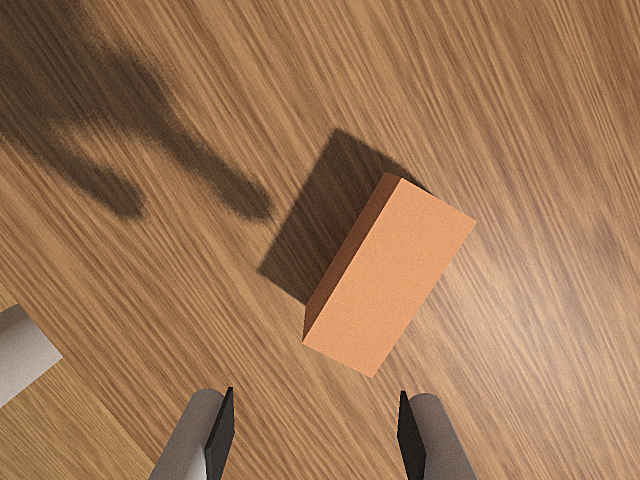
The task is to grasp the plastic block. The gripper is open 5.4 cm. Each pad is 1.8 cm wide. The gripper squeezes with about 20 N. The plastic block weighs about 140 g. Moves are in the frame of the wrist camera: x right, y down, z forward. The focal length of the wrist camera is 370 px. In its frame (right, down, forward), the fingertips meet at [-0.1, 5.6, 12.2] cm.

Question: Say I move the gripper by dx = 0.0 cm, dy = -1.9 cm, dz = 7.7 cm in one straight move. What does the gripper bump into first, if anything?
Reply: The plastic block
